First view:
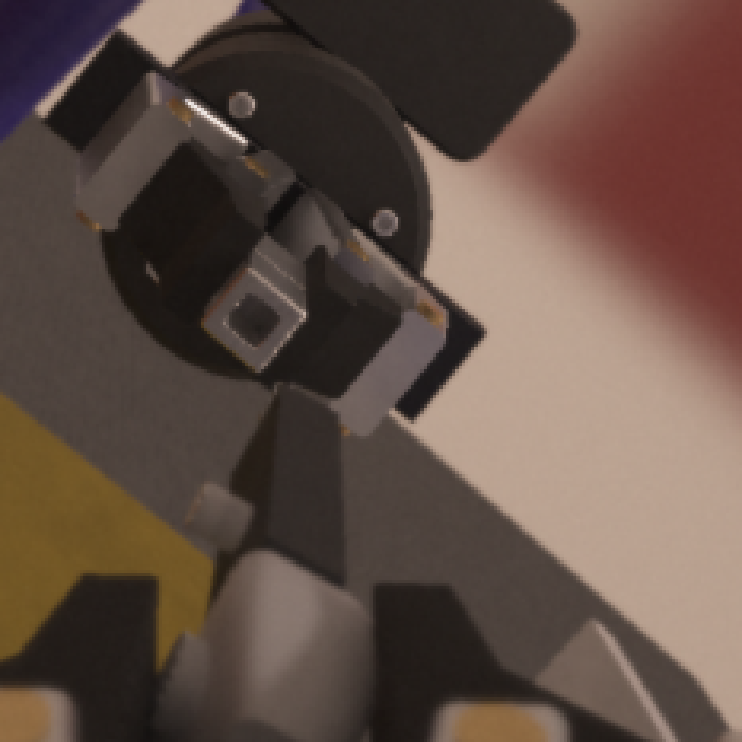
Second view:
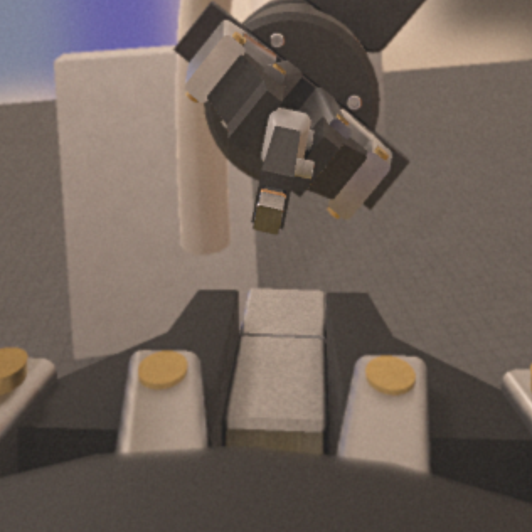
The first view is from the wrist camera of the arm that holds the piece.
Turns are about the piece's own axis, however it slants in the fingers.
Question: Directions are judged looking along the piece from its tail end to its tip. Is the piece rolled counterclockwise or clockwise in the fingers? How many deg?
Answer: 27 deg clockwise
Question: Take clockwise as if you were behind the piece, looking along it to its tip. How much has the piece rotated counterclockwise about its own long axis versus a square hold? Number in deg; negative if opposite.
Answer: -27
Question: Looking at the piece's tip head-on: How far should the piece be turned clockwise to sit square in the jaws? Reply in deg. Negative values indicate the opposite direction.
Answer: +27
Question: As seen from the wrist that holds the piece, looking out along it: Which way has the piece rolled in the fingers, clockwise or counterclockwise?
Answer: clockwise
